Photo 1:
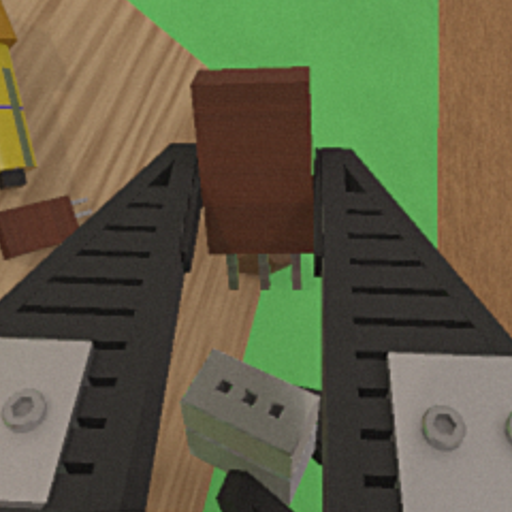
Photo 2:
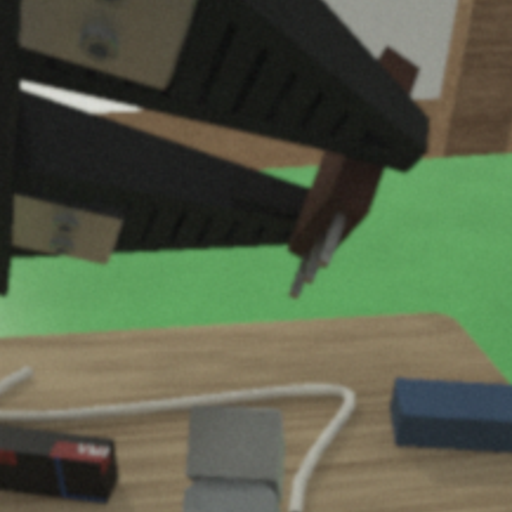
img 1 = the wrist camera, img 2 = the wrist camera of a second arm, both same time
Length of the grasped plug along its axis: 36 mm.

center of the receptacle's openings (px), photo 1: [249, 398]
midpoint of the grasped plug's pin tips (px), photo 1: [265, 287]
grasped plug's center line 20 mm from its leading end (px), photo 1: [258, 177]
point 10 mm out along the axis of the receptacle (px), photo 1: [248, 369]
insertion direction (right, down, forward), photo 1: [-0.01, 0.74, 0.67]
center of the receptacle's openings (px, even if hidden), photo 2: [243, 426]
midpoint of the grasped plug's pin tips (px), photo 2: [307, 280]
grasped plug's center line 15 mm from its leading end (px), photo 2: [337, 199]
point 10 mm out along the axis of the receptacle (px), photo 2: [247, 359]
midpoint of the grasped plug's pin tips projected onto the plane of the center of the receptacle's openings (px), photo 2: [298, 430]
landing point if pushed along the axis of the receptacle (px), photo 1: [266, 359]

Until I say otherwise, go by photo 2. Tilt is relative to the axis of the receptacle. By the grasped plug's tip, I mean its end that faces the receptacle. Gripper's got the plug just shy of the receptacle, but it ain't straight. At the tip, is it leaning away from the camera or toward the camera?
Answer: Toward

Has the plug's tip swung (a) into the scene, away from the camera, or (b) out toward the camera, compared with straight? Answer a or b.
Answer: b

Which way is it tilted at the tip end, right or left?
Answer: left

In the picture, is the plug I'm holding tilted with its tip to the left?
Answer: Yes

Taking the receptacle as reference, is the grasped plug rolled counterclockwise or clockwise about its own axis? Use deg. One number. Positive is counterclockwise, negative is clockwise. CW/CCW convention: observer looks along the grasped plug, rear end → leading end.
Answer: 23.5

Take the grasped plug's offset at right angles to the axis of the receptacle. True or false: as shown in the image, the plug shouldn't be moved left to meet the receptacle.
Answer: False

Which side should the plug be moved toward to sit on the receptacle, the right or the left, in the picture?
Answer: left

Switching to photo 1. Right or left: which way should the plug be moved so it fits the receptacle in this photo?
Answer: left

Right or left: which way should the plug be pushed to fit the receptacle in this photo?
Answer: It should be pushed to the left.
